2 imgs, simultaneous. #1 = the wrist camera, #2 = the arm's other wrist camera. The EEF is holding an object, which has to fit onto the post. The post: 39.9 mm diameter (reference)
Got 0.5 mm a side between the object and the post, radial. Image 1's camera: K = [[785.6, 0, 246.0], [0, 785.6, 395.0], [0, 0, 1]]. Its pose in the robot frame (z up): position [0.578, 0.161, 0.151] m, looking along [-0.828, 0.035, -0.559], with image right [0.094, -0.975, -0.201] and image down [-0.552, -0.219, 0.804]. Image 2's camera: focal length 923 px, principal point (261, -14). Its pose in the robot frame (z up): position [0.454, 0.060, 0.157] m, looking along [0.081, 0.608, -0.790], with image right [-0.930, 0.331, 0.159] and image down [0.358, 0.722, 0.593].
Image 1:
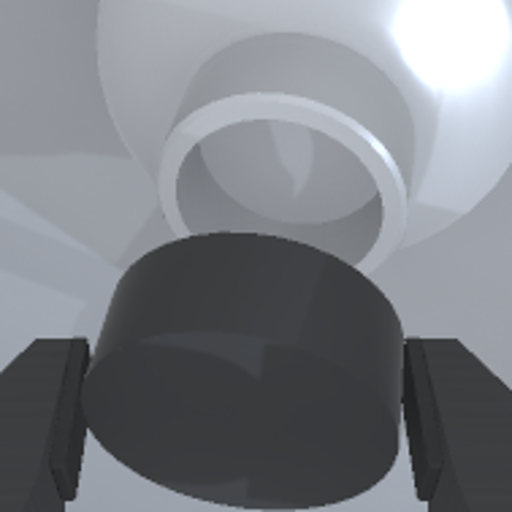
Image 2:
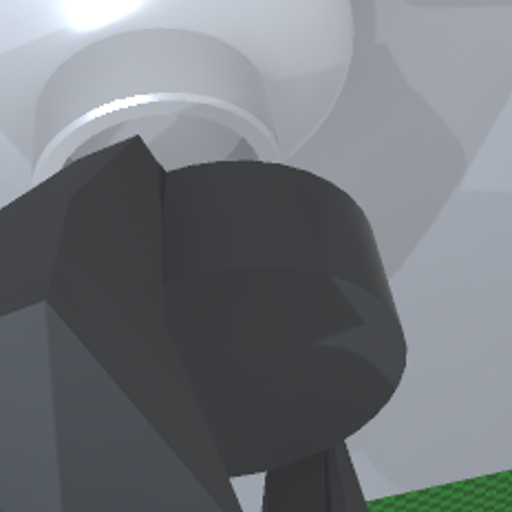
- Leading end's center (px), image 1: (255, 340)
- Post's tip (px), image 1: (277, 210)
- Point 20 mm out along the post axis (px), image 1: (252, 304)
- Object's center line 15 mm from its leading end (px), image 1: (239, 423)
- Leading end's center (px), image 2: (220, 273)
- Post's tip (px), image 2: (160, 189)
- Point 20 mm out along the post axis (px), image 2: (171, 297)
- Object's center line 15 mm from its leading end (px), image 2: (232, 369)
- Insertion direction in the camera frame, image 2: [-0.16, -0.59, 0.79]
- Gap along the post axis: 19.9 mm
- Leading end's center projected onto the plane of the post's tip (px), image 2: (204, 167)
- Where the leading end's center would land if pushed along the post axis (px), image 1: (278, 248)
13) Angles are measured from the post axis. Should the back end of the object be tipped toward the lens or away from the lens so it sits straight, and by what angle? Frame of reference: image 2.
Away from the lens, 3°
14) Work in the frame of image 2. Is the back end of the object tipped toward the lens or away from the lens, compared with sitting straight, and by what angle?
Toward the lens, 3°
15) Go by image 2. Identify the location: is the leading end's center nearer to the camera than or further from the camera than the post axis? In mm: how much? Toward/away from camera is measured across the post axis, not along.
Nearer, 3.6 mm
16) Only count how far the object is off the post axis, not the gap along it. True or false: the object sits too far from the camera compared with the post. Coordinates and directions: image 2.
False
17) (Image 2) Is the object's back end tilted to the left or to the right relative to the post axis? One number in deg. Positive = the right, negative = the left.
-1
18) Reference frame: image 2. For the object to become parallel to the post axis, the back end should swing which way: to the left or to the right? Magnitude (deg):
Right, 1°
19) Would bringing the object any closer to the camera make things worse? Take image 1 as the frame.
No
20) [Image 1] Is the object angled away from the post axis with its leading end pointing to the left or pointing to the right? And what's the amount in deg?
Left, 3°
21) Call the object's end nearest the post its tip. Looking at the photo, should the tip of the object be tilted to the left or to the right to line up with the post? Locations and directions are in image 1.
To the right.
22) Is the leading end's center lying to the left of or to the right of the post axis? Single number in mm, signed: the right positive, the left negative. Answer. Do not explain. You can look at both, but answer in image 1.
1.7
